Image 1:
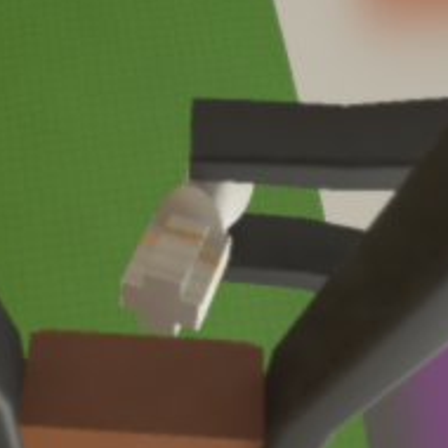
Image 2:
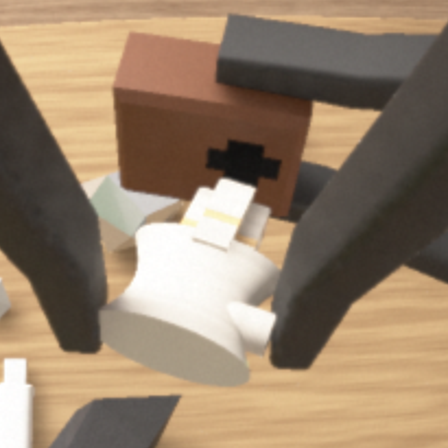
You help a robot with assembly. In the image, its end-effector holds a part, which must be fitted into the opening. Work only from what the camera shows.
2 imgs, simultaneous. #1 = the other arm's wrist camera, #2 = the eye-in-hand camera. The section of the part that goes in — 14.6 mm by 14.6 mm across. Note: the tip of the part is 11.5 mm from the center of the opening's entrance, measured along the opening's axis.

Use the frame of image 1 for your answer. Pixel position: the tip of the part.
[159, 306]
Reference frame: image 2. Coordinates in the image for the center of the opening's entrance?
[243, 164]
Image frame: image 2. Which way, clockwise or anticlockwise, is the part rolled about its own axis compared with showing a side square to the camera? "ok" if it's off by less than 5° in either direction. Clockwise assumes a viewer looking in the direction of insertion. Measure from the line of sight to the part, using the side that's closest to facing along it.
anticlockwise
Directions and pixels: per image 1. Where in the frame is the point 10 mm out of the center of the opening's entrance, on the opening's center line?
[159, 312]
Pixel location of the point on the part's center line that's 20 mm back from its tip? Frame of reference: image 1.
[193, 232]
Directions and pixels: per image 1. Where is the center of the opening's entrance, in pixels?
[156, 364]
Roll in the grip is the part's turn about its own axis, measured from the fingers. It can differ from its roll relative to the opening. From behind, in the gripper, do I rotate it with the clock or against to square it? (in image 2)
against
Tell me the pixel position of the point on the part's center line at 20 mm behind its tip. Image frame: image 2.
[201, 275]
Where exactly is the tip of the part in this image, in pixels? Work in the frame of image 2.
[233, 209]
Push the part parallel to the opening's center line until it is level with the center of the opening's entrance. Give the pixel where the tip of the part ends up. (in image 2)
[241, 164]
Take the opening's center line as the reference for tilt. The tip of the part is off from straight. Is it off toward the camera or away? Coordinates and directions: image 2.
away
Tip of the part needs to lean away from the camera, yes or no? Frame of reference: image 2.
No
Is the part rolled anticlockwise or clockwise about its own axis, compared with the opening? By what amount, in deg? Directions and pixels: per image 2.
0°
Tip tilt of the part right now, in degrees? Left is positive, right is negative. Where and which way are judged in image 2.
-10°
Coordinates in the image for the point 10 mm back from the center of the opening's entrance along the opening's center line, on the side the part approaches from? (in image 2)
[236, 203]
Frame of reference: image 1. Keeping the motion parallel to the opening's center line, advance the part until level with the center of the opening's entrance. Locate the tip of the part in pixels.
[156, 365]
